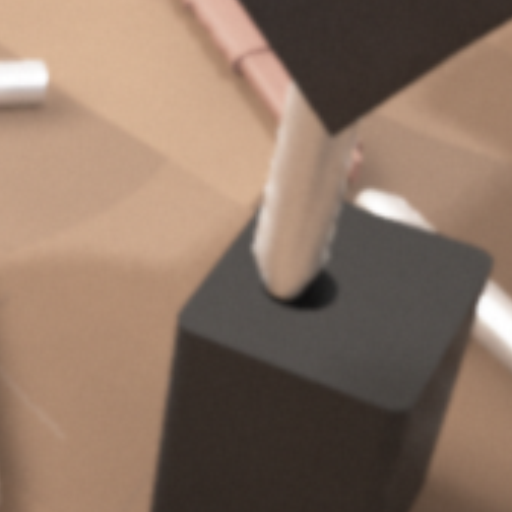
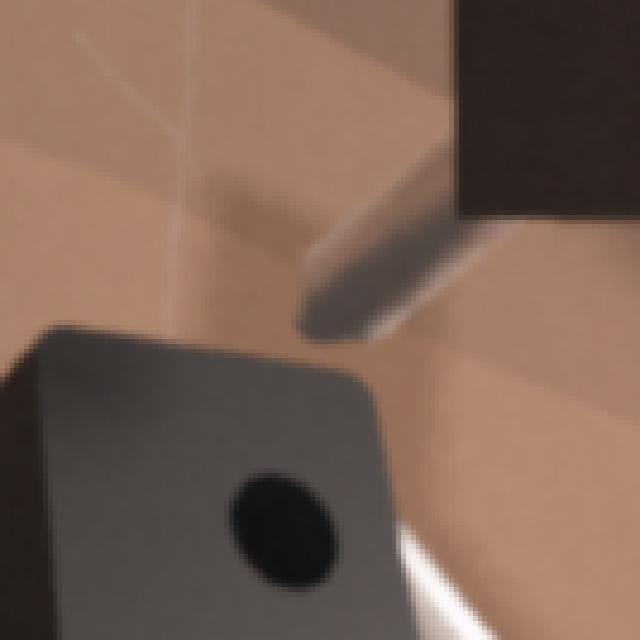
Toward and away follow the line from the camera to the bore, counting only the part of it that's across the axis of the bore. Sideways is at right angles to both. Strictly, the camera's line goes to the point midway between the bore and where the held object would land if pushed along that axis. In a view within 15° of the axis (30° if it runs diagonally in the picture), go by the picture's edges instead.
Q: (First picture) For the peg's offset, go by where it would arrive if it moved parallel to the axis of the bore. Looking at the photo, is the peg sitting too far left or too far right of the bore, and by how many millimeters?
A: Too far left, 2 mm
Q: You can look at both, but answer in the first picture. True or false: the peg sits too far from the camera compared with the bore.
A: False
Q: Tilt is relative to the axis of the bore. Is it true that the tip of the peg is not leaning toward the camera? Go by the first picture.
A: No
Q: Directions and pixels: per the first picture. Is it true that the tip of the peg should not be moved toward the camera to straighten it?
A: Yes
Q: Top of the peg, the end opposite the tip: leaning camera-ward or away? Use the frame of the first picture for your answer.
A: Away
